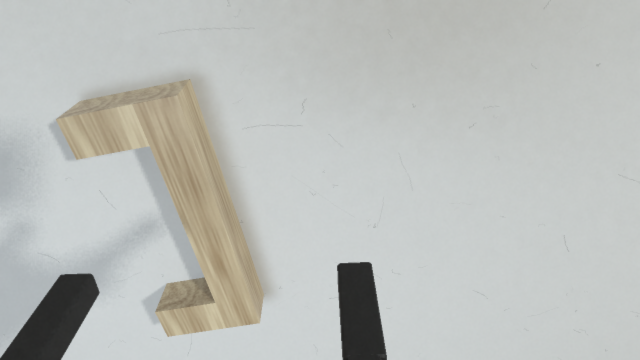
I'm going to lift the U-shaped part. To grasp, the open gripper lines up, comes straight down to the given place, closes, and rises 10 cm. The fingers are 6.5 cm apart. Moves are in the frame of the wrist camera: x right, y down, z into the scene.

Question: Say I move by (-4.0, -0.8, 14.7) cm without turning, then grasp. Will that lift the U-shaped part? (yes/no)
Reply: yes

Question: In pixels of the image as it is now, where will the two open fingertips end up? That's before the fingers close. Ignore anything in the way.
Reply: (151, 213) and (260, 209)
